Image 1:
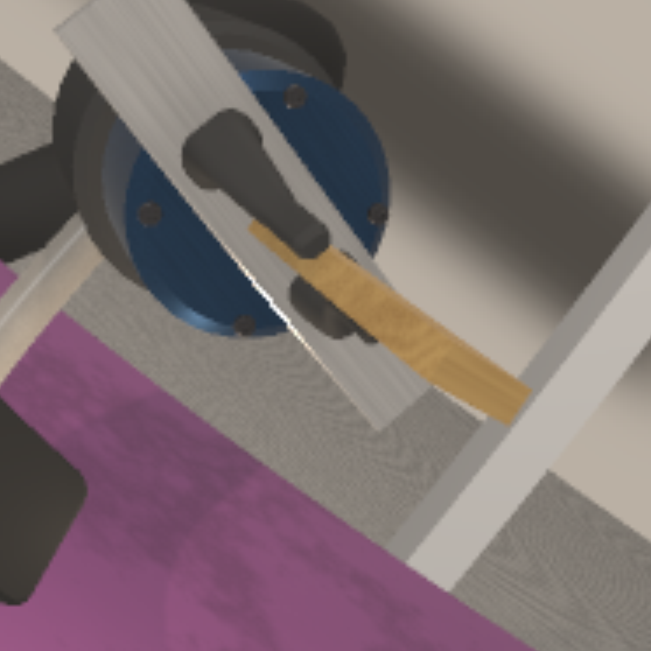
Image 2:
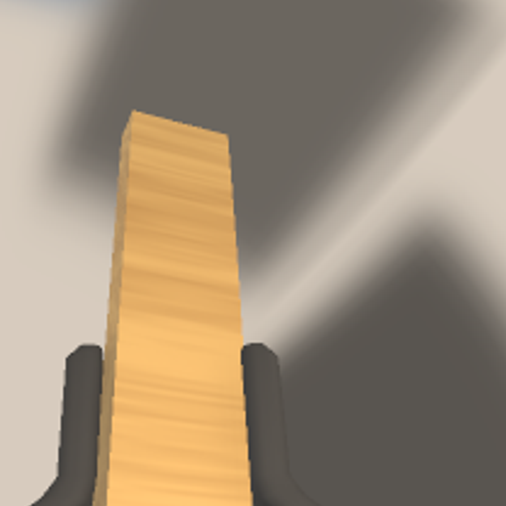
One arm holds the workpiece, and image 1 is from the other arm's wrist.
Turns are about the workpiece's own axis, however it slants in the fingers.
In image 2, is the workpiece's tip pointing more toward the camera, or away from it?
Away
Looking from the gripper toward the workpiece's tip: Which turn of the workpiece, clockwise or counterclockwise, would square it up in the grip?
Counterclockwise
